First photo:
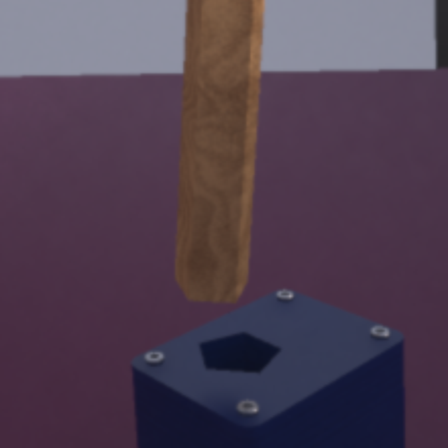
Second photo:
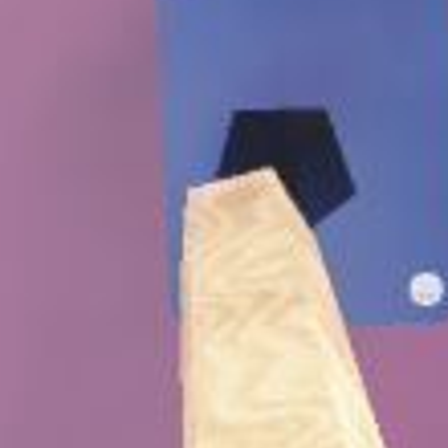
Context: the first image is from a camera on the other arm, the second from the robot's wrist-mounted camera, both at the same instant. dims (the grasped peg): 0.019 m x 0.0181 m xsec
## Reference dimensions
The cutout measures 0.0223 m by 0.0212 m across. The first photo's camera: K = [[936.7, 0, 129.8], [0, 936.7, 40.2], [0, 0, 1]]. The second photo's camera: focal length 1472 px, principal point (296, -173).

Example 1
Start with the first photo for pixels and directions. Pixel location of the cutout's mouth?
(237, 352)
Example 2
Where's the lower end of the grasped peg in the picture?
(211, 285)
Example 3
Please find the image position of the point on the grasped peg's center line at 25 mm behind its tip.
(216, 196)
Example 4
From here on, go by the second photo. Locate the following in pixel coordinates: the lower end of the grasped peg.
(243, 235)
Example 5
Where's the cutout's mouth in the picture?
(282, 171)
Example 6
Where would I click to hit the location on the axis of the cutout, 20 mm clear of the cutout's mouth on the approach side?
(275, 210)
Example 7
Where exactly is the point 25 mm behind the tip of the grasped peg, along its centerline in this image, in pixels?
(252, 294)
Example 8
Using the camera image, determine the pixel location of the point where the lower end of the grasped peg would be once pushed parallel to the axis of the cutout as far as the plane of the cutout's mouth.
(252, 198)
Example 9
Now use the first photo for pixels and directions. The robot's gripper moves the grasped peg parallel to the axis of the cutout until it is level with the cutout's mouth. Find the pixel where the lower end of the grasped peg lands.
(214, 351)
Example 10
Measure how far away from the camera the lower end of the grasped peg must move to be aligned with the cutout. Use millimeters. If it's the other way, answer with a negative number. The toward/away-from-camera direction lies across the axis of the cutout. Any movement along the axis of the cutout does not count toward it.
-0.7
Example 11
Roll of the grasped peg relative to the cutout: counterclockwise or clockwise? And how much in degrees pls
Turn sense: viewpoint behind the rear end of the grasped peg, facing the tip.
11 deg counterclockwise
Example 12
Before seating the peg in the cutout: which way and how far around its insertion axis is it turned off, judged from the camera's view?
counterclockwise 11°
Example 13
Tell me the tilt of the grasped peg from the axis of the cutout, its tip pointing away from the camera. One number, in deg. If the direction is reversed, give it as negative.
4
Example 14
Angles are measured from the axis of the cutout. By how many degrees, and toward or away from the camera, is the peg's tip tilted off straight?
4 degrees, away from the camera.
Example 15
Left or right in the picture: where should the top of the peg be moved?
Left
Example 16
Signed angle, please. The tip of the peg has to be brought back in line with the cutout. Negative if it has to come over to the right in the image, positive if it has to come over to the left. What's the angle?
-5°
